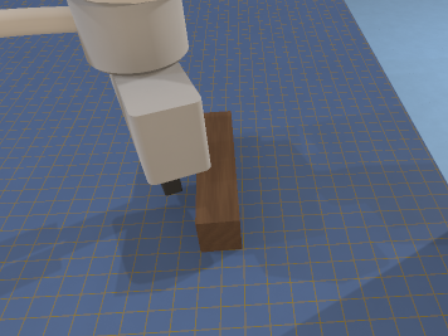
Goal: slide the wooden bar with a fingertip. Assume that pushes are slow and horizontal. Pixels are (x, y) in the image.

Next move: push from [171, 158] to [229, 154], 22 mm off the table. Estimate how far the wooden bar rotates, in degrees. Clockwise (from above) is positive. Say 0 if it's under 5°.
27
